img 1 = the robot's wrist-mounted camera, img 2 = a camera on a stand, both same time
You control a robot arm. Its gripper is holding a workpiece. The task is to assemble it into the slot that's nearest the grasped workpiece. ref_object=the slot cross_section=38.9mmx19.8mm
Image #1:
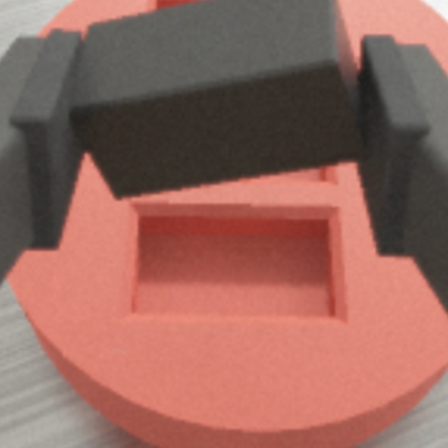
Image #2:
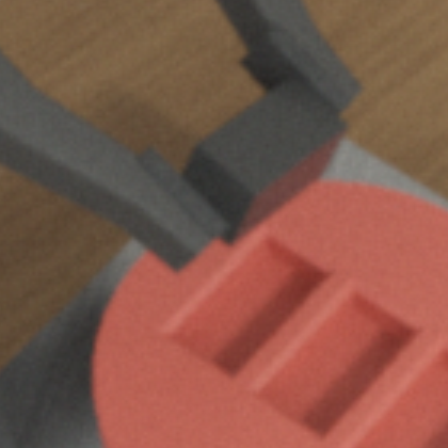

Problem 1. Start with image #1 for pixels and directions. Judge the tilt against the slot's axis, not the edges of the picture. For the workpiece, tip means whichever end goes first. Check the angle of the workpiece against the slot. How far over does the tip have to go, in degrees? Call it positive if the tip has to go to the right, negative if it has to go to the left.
-18.4°
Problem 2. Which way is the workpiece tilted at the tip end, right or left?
Right
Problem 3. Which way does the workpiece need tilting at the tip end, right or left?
Left
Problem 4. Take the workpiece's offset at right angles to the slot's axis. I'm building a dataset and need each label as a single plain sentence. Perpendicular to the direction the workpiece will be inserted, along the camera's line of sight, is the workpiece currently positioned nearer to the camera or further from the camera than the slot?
It is positioned further from the camera.
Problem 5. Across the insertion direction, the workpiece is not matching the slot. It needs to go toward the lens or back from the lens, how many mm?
Toward the lens, 1.1 mm.
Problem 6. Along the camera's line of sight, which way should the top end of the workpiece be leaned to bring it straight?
Toward the camera
